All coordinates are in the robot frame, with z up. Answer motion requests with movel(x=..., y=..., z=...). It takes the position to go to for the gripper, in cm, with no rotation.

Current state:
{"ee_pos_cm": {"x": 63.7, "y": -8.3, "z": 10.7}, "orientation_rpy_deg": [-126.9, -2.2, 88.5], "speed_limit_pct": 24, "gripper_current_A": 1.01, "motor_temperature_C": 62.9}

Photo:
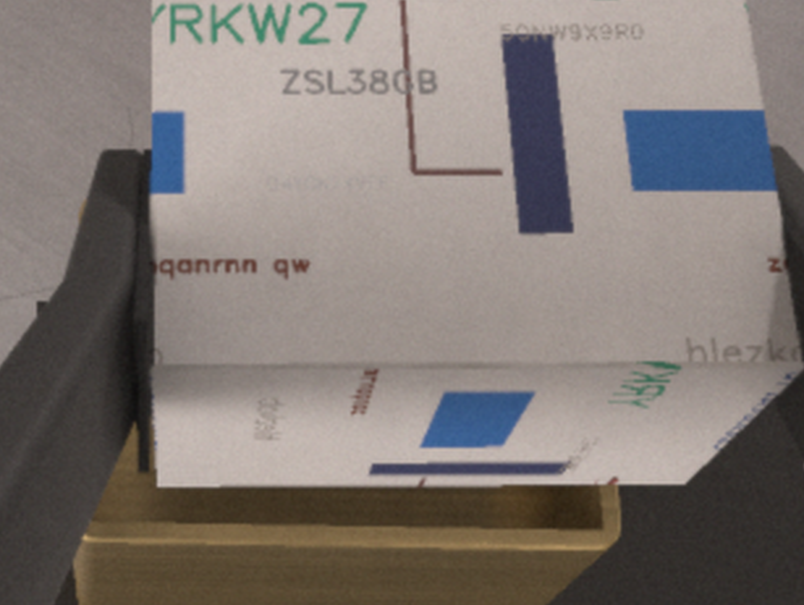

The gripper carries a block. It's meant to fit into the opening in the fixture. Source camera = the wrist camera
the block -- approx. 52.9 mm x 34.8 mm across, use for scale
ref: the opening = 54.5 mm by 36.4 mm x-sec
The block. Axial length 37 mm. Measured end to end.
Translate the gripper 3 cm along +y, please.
movel(x=63.7, y=-5.3, z=10.7)
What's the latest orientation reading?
[-126.9, -2.2, 88.5]
